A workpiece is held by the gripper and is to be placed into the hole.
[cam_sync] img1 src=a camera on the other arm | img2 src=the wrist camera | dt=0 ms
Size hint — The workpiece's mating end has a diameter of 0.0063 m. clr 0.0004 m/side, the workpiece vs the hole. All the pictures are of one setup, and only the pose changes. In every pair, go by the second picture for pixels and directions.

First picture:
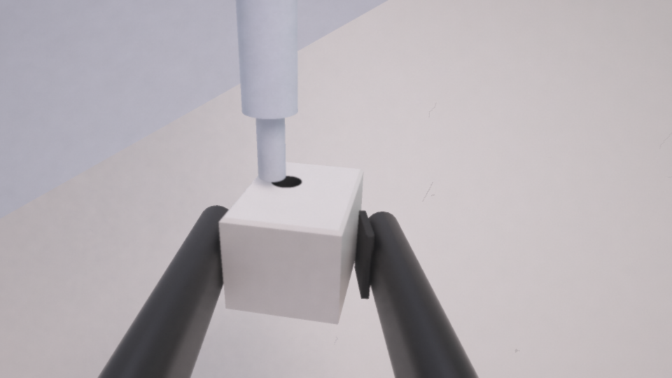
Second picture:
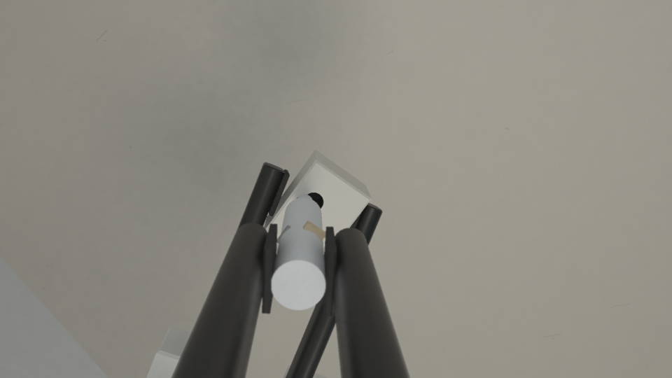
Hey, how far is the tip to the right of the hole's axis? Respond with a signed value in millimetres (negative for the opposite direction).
-3.4
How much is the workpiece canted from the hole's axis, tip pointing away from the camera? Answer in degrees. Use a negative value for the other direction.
0
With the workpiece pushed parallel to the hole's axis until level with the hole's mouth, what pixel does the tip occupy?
(304, 201)

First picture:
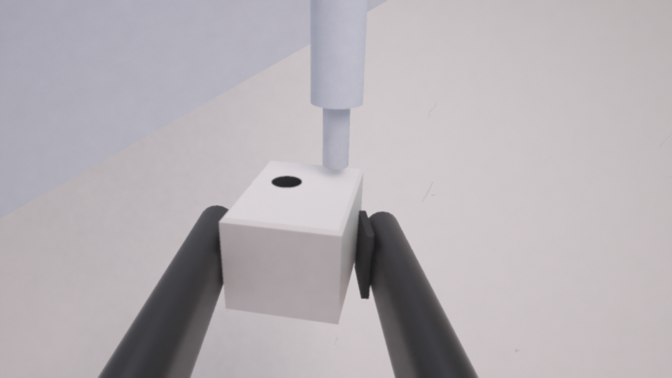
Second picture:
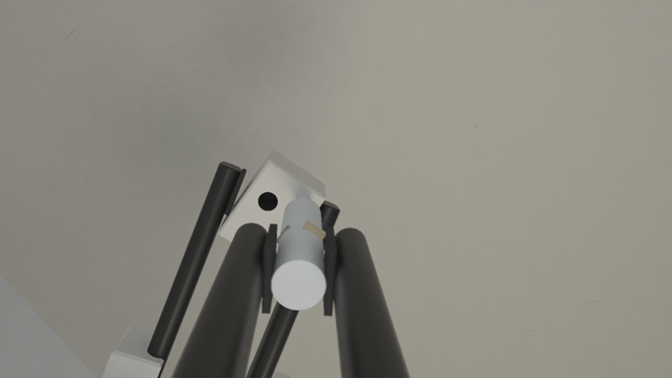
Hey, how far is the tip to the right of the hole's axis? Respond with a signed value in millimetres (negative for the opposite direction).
12.4
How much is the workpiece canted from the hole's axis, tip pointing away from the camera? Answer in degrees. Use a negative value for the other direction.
0
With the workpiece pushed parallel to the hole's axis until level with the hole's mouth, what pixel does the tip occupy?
(303, 200)

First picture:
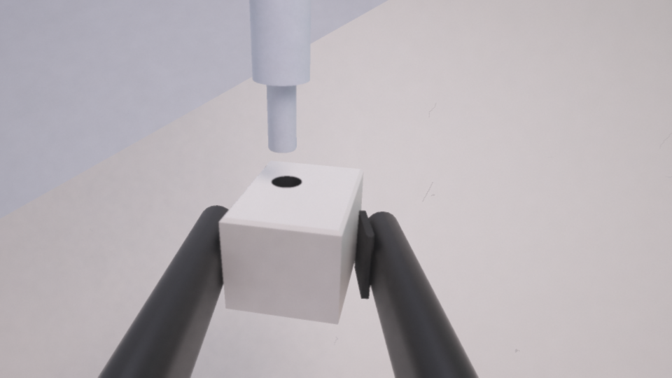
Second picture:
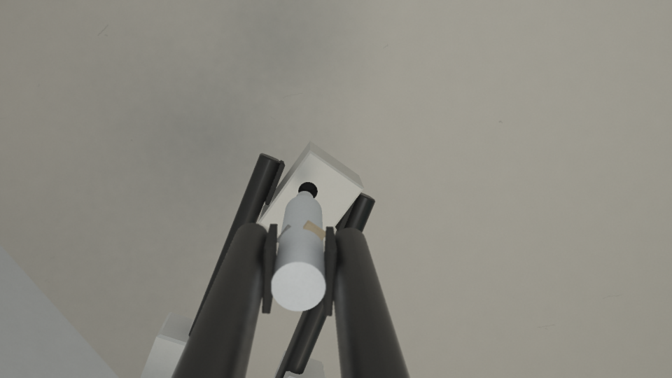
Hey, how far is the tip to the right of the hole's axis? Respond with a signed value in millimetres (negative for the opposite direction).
-1.2
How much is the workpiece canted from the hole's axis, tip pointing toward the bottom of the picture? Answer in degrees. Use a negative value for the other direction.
-1
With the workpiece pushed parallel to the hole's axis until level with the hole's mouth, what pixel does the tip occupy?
(304, 193)

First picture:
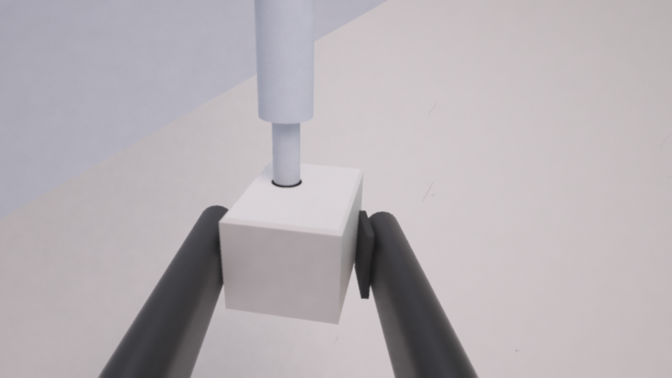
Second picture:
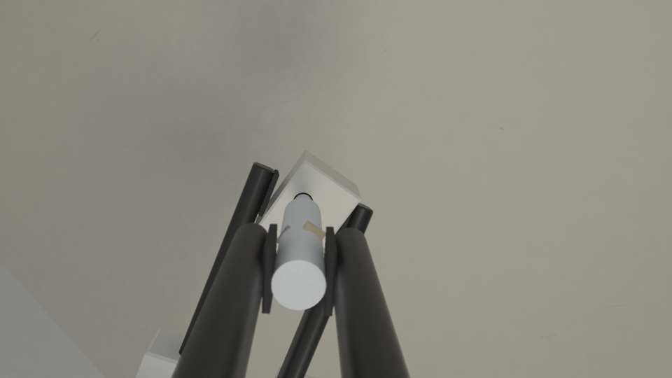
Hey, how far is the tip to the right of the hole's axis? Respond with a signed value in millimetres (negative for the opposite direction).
0.0
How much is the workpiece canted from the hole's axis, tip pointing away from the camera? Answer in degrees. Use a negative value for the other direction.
0
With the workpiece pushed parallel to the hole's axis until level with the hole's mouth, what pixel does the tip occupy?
(303, 202)
